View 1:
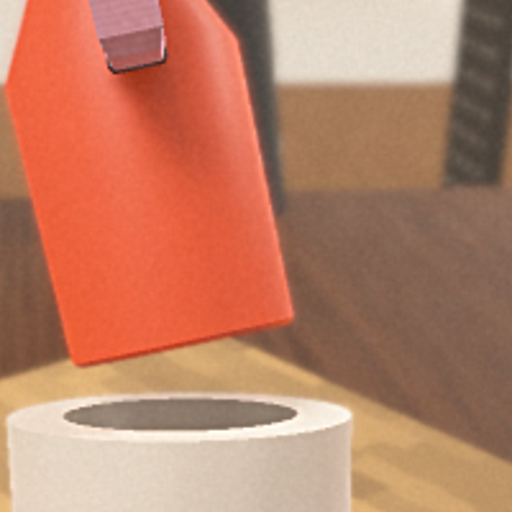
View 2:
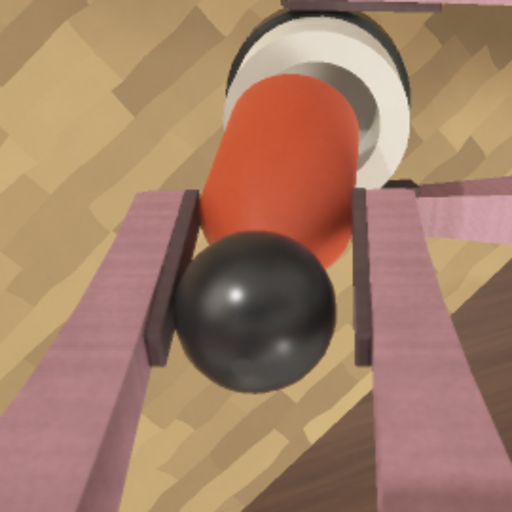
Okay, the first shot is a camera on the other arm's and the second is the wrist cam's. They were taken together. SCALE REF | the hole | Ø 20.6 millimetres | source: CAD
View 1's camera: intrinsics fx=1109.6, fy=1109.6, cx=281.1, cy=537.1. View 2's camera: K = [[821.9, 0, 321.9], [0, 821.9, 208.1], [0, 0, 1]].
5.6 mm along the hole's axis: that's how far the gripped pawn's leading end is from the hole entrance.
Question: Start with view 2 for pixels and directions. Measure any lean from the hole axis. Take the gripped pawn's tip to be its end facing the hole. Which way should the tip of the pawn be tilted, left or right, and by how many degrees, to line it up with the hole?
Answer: Left, 2 degrees
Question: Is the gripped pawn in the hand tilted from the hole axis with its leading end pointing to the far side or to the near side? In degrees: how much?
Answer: Near side, 12°
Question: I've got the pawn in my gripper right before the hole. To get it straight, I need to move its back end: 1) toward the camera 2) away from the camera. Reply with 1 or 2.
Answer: 1
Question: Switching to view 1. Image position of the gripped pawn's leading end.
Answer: [184, 346]
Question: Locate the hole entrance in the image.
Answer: [181, 413]
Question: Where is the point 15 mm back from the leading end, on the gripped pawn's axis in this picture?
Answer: [146, 175]
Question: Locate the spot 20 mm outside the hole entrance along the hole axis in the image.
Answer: [175, 174]
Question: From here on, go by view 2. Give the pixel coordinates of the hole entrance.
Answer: [316, 125]
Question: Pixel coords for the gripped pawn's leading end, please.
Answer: [294, 132]
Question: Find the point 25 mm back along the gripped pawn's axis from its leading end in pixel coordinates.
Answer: [274, 224]
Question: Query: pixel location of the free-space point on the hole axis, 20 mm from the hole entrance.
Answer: [313, 165]
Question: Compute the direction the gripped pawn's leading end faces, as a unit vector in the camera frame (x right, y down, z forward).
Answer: [0.07, -0.55, 0.83]
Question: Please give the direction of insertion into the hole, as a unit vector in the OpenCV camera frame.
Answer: [0.01, -0.37, 0.93]
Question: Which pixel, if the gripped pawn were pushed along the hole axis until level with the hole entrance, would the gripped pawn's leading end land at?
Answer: [295, 122]
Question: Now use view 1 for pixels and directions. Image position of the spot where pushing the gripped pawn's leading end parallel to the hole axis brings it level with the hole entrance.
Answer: [186, 408]
